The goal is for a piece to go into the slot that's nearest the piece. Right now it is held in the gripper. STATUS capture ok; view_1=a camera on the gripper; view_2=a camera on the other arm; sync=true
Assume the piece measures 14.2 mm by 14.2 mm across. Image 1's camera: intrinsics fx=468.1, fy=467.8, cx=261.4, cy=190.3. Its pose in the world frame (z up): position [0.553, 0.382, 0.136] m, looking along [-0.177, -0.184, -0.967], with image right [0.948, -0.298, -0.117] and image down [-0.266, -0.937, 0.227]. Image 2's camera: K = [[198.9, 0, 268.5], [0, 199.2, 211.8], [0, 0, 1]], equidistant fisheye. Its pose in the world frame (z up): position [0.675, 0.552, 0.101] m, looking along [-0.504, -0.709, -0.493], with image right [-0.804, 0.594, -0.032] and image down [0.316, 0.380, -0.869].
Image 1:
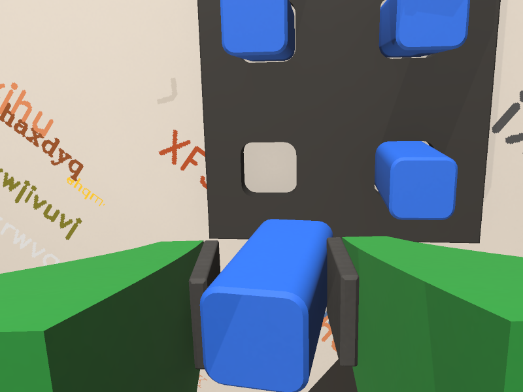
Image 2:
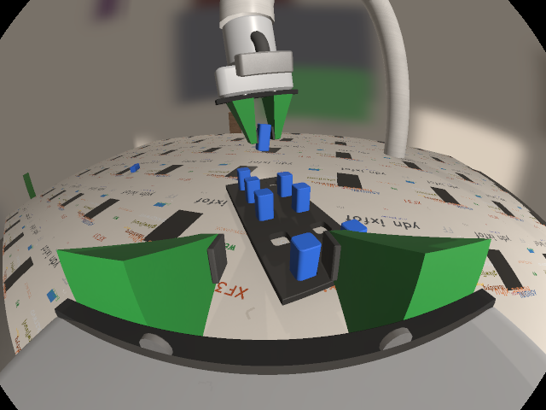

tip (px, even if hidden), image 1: (296, 254)

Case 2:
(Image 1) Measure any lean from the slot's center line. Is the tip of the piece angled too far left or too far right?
Too far right

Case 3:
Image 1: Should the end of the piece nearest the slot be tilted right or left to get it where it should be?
left
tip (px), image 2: (262, 150)
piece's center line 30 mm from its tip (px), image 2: (264, 125)

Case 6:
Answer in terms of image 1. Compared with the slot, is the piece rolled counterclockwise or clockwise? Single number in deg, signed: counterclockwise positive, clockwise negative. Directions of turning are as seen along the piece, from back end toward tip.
0

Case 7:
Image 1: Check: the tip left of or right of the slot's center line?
right

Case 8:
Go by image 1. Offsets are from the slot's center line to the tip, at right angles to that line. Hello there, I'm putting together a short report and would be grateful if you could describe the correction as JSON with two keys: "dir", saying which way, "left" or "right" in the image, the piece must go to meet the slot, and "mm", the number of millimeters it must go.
{"dir": "left", "mm": 10}
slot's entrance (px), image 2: (272, 182)
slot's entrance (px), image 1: (268, 170)

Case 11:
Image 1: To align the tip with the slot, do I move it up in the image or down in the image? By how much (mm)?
up, 8 mm
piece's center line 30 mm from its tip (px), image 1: (256, 334)
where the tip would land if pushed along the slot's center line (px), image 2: (263, 181)
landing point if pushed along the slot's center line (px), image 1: (303, 200)
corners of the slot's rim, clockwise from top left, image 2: (265, 181), (276, 180), (280, 184), (269, 185)
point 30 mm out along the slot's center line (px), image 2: (272, 160)
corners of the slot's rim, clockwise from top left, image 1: (240, 142), (296, 142), (296, 197), (241, 196)
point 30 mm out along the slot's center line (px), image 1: (254, 195)

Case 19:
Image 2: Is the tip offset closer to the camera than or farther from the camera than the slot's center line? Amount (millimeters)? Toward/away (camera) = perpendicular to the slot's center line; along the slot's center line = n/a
farther, 5 mm

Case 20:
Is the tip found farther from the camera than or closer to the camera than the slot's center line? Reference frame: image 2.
farther

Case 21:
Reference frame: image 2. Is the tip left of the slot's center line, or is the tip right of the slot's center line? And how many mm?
left, 12 mm

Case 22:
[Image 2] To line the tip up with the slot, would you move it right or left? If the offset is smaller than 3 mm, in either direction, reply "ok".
right
